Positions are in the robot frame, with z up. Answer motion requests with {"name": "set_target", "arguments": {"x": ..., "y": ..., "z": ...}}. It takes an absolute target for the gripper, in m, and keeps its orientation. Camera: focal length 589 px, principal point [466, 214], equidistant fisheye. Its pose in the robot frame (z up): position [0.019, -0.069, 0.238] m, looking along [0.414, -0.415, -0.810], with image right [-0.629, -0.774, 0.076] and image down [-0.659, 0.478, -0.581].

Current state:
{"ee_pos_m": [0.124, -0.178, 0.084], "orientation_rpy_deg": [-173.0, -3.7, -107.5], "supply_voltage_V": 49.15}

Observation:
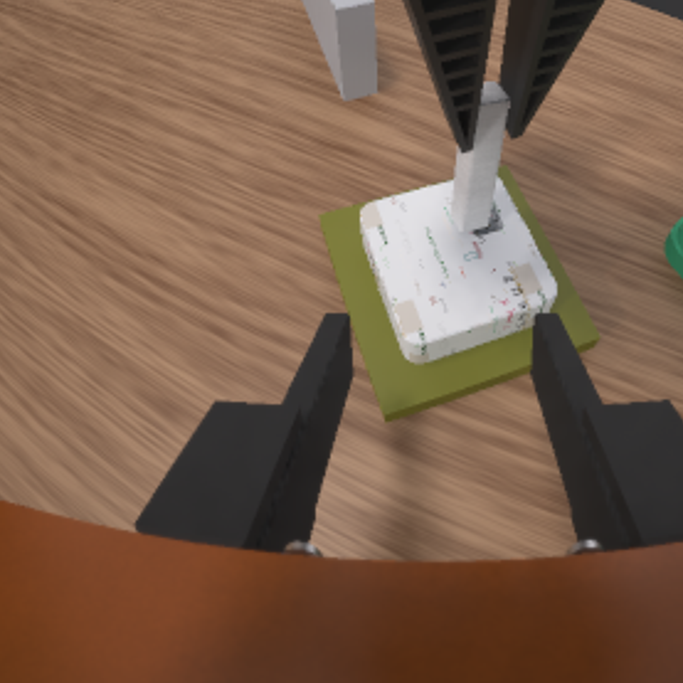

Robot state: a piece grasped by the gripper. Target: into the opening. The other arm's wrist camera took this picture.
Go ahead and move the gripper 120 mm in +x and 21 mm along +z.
{"name": "set_target", "arguments": {"x": 0.244, "y": -0.178, "z": 0.105}}
